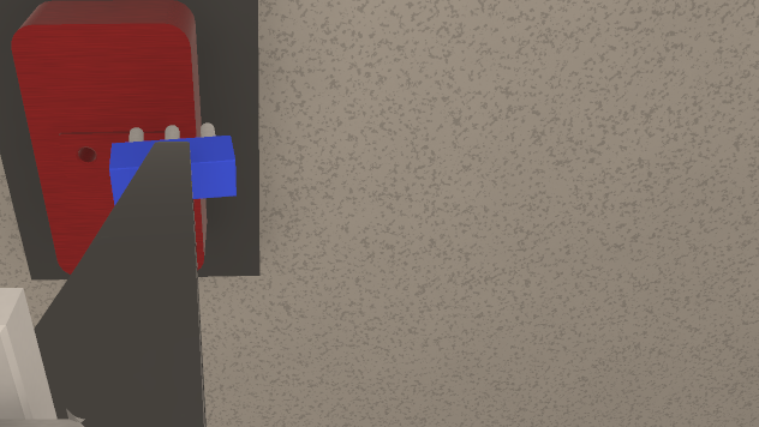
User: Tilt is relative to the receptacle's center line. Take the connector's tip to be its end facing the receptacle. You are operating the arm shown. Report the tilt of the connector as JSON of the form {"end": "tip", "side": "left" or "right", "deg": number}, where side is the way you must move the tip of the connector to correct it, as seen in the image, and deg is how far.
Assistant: {"end": "tip", "side": "right", "deg": 6}
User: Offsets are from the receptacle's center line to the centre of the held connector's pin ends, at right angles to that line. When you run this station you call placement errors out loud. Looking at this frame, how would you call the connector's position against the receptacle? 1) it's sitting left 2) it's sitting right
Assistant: 2
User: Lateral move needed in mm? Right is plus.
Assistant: -15.2 mm
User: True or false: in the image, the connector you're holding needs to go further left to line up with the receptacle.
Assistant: True
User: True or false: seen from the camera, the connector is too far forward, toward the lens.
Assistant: True
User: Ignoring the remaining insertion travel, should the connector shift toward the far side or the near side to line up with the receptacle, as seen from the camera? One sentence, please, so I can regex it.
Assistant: It should shift toward the far side.
